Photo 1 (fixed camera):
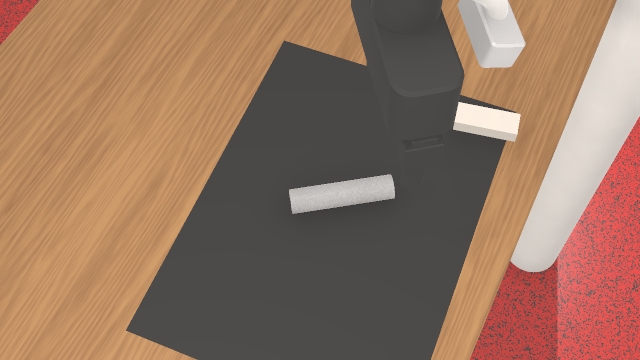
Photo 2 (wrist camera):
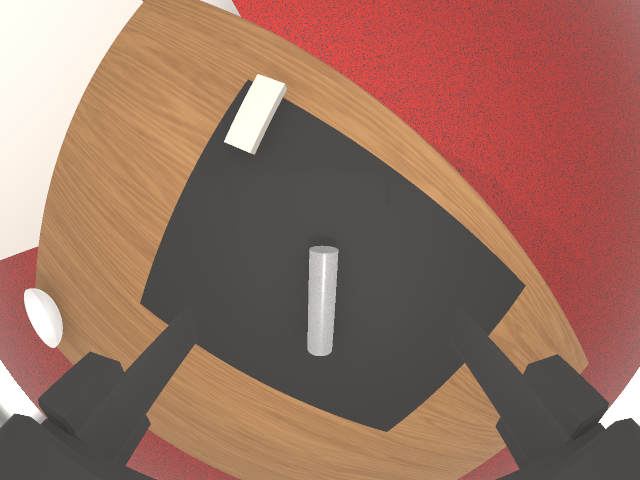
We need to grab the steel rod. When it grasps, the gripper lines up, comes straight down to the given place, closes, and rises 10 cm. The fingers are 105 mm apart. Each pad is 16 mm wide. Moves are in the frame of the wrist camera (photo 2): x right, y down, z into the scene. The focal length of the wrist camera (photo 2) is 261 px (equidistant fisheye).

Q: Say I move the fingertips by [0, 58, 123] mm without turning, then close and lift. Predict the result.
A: It's held firmly, and lifts cleanly.

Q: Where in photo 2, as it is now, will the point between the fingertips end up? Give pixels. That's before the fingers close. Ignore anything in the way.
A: [322, 345]

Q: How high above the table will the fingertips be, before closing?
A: 3 mm

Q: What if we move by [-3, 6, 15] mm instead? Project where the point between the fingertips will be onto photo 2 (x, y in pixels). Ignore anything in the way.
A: [316, 332]

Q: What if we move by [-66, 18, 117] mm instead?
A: [243, 302]
